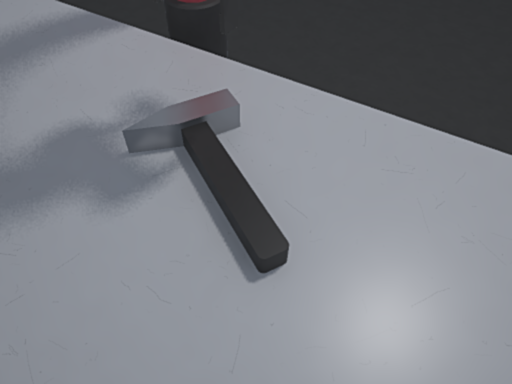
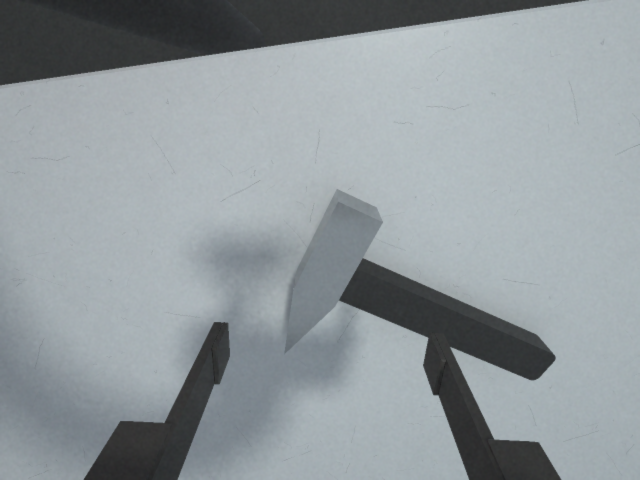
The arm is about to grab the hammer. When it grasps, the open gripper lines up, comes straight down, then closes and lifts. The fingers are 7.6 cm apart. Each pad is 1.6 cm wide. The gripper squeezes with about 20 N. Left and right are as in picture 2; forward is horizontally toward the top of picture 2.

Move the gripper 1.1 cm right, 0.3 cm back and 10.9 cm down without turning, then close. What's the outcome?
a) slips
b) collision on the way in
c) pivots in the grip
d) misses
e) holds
c

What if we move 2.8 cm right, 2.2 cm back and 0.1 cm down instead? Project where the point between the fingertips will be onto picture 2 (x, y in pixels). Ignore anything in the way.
[394, 386]

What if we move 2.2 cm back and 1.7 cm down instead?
[327, 360]
